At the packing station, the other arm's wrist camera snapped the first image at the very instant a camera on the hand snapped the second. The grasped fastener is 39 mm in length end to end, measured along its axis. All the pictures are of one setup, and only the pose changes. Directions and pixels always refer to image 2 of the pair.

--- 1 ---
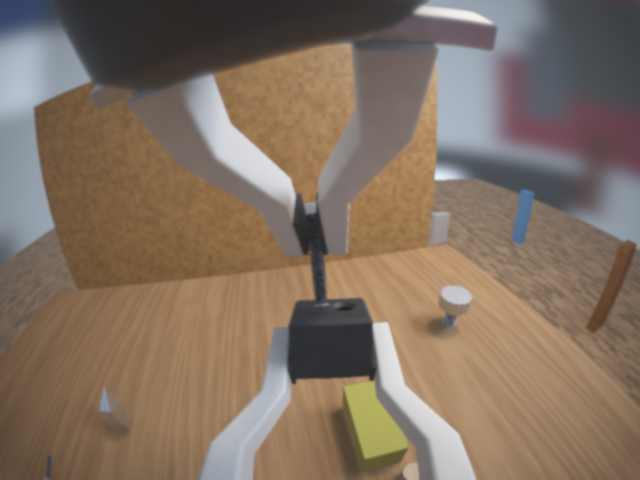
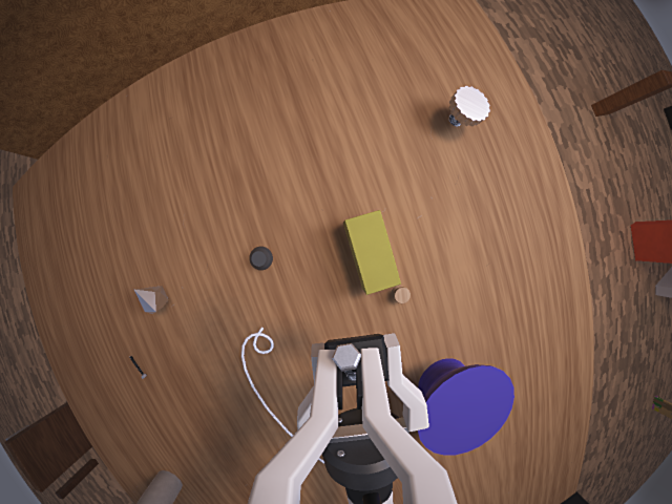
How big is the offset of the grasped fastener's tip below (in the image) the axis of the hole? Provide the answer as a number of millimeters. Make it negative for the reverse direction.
7.6
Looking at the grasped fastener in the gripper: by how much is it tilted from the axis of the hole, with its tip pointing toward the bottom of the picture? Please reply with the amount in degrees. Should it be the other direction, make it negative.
21.0
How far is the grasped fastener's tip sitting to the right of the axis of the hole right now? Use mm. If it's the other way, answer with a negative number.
-7.5
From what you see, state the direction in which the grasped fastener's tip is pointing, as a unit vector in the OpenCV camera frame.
[0.12, 0.57, 0.81]

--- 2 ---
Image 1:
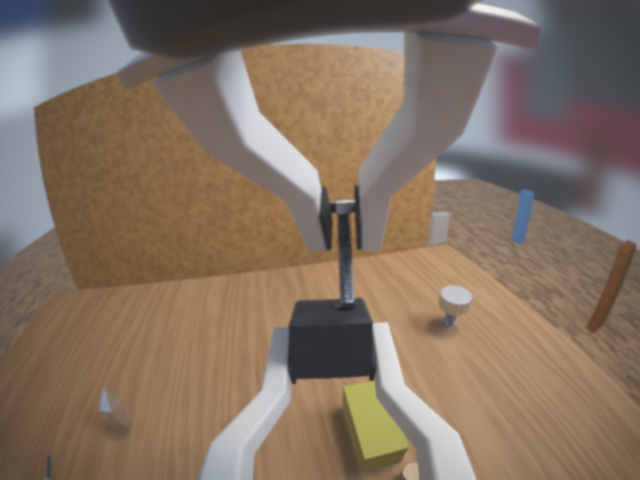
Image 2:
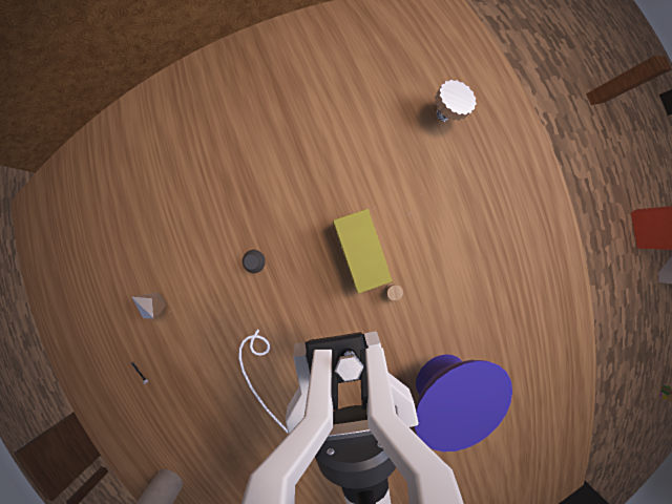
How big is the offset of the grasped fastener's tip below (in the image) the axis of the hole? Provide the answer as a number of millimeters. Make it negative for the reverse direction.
-0.7
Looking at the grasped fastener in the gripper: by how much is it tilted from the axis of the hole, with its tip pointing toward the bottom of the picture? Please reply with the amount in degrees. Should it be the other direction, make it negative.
-0.3
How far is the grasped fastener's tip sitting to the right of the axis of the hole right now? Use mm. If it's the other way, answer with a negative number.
1.3
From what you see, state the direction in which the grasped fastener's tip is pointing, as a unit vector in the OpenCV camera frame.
[0.05, 0.24, 0.97]

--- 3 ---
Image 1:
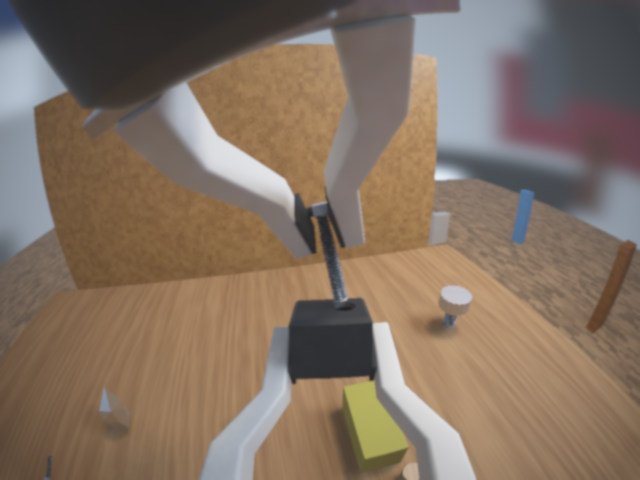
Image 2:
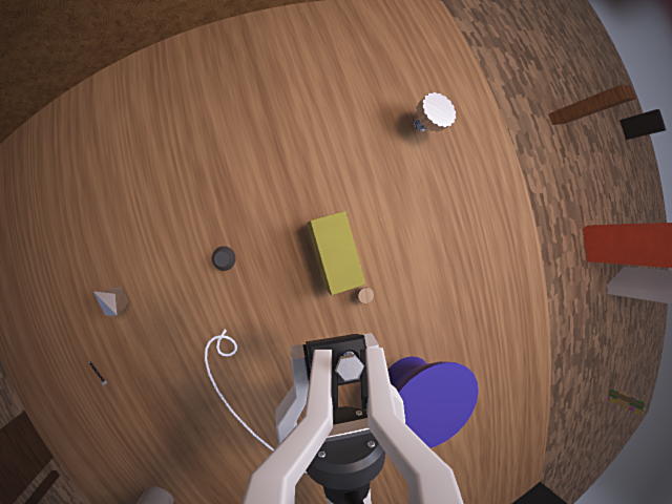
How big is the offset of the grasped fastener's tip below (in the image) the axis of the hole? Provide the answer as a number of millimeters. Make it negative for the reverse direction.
-1.4
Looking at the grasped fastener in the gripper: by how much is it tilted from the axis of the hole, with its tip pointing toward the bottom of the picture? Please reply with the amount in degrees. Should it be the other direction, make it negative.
-0.1
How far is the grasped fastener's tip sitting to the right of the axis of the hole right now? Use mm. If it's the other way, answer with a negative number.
-1.1
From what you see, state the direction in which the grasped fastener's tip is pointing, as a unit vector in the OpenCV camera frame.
[0.04, 0.25, 0.97]

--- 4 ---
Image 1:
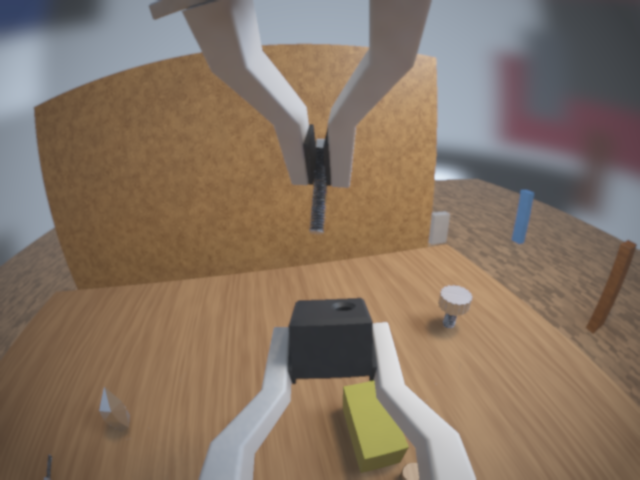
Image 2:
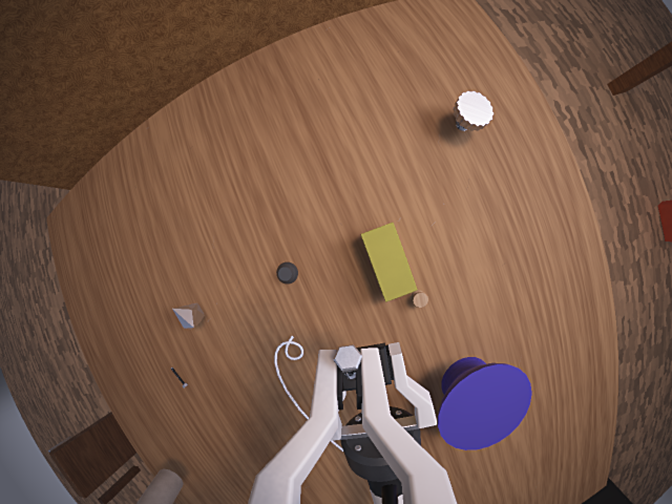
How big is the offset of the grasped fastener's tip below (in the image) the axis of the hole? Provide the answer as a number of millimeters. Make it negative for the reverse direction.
-1.0
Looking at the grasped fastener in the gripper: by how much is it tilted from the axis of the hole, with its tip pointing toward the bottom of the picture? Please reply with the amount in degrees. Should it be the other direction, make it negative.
19.2
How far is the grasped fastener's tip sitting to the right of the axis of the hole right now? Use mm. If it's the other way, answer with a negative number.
-9.6
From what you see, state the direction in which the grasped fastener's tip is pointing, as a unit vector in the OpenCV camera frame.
[0.08, 0.55, 0.83]

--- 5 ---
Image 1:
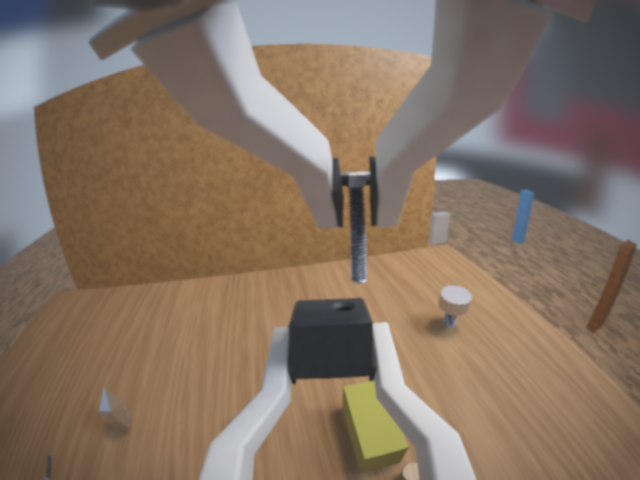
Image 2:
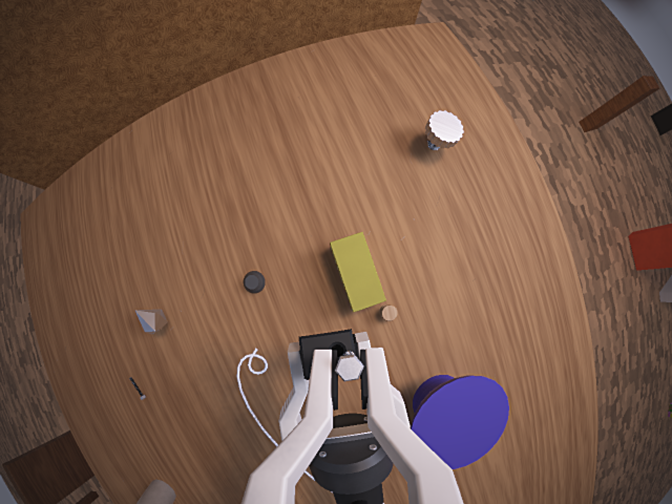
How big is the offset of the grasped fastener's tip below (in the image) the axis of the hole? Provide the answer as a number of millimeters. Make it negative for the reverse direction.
3.7
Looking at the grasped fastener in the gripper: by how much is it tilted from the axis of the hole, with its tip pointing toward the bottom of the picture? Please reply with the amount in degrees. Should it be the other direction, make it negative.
-7.5
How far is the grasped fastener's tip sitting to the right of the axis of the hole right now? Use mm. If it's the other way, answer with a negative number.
6.3
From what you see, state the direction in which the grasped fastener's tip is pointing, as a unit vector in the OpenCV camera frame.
[0.04, 0.25, 0.97]
